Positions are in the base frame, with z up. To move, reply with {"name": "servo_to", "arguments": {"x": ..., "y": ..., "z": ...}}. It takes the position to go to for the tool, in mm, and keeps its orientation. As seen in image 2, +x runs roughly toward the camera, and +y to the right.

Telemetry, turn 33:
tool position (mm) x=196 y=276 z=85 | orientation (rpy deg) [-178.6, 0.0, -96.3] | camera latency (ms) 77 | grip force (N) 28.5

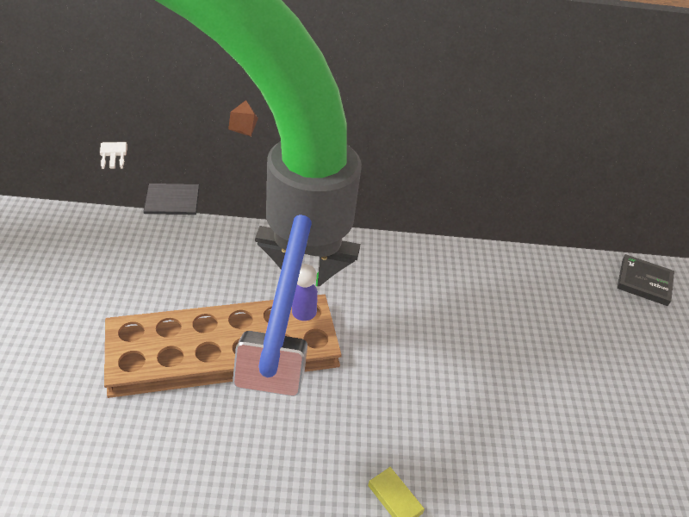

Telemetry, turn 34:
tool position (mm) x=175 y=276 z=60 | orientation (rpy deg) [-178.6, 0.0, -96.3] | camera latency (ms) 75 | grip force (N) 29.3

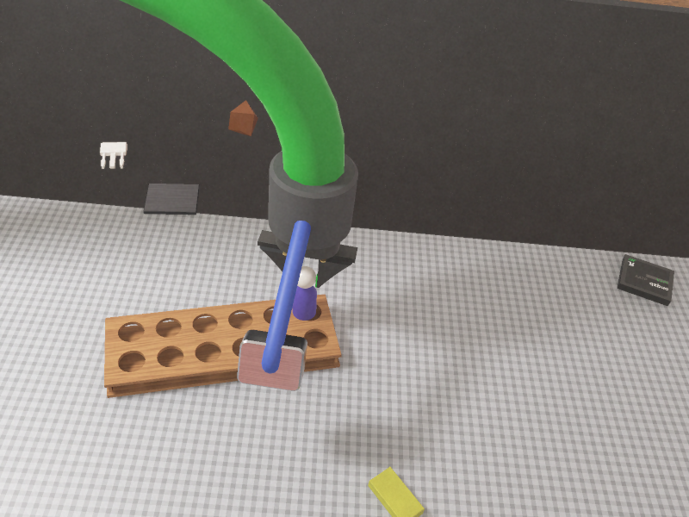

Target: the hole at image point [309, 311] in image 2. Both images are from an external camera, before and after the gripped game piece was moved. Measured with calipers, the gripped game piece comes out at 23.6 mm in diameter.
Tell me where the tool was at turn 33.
x=196 y=276 z=85
